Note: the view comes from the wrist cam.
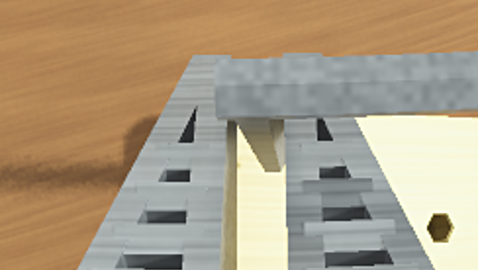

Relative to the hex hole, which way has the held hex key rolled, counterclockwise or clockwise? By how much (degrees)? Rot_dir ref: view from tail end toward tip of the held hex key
2° counterclockwise
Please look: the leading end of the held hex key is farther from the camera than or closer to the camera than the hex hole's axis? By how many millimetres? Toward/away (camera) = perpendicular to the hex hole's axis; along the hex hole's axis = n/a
33.4 mm closer
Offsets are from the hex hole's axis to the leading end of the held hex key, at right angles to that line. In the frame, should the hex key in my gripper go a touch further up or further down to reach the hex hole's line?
down
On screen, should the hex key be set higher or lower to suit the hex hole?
lower
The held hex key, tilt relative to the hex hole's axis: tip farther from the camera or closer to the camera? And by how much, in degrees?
24° farther
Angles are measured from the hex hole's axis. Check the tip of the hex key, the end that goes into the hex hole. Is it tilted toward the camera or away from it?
Away from it
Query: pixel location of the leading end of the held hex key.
(272, 159)
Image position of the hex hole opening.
(440, 227)
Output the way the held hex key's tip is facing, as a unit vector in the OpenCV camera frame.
[-0.03, 0.33, 0.94]
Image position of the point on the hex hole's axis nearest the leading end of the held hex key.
(463, 225)
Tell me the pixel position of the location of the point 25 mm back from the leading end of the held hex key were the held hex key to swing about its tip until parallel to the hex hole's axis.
(346, 141)
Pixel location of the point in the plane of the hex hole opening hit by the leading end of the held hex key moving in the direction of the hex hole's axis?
(256, 162)
